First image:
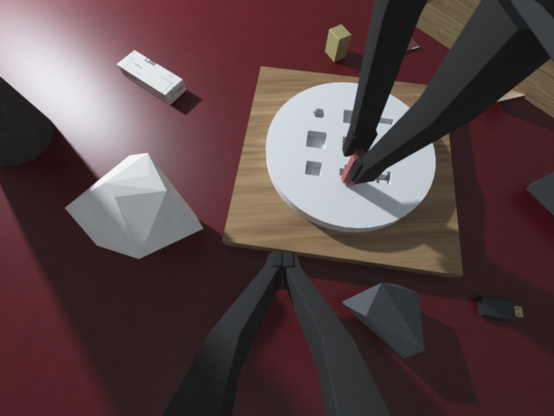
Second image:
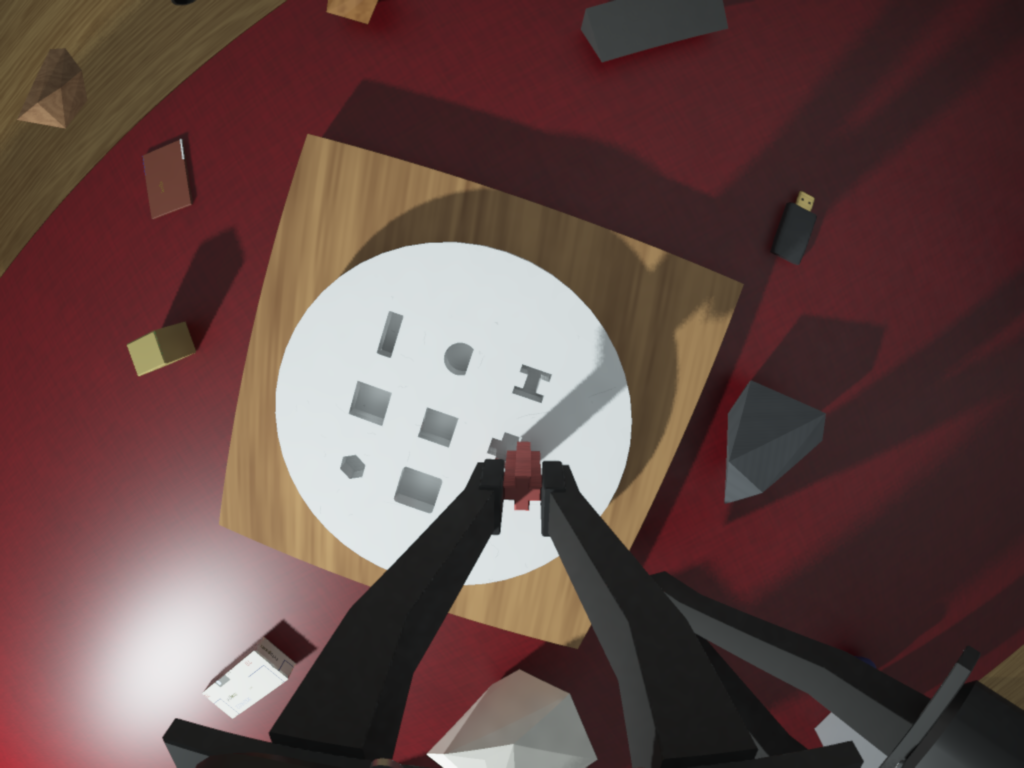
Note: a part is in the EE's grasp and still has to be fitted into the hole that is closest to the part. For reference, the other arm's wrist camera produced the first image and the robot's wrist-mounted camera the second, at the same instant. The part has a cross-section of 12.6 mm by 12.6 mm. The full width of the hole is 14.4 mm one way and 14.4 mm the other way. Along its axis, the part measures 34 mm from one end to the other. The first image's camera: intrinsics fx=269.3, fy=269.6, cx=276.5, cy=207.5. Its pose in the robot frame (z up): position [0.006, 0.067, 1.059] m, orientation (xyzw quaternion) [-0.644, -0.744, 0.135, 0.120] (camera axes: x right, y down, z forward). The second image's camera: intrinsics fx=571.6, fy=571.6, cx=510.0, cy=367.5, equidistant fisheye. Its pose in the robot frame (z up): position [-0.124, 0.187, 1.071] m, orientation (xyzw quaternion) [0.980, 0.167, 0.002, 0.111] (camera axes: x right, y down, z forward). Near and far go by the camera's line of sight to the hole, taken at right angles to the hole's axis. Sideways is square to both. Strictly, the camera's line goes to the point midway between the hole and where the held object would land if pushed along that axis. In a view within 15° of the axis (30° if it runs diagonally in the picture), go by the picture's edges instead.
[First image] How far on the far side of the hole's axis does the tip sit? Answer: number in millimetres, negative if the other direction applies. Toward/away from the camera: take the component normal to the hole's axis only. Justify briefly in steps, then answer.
The first image: tip at (349, 179), hole at (348, 172)
The second image: tip at (523, 456), hole at (507, 451)
Let g be the gap along the axis, d the offset away from the first image's camera, and s the offset to the right in the first image
s ≈ 2.9 mm
In the first image it looks -4.4 mm out along the axis: 0.53 g + 0.85 d - 0.01 s = -4.4
In the second image it looks 1.3 mm out along the axis: 0.36 g - 0.54 d - 0.76 s = 1.3
Solving: g = 1.0 mm, d = -5.8 mm
Answer: -5.8
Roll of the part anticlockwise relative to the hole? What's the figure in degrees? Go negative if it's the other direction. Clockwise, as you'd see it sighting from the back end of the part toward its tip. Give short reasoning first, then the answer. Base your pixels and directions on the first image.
Across its tip, its midline runs from (342, 180) to (355, 178)
Matched to the hole, that would run from (341, 178) to (356, 180)
So it's rolled about 18° anticlockwise
Answer: 18
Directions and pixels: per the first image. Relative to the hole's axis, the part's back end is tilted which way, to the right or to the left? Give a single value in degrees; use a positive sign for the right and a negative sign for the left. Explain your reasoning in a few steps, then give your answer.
Tip at (349, 179)
10 mm back along its center line: (352, 173)
If it were straight, that would be at (352, 173)
The difference has a component of 0.0 px to the left
At about 1.34 px/mm, that's 0.0 / 1.34 = 0.0 mm
Its back end leans asin(0.0 / 10) = 0° that way
Answer: 0
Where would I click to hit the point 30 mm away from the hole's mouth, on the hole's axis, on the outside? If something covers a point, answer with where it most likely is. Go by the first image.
(359, 152)
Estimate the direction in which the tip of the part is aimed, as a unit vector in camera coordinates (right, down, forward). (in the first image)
[0.00, 0.36, 0.93]
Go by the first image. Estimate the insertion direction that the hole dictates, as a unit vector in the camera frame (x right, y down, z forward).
[0.00, 0.36, 0.93]
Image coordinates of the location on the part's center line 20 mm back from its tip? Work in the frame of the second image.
(522, 477)
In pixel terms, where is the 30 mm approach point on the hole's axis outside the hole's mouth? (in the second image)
(503, 483)
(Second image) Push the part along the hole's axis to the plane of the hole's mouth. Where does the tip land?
(523, 455)
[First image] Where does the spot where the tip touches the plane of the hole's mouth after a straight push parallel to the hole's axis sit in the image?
(348, 180)
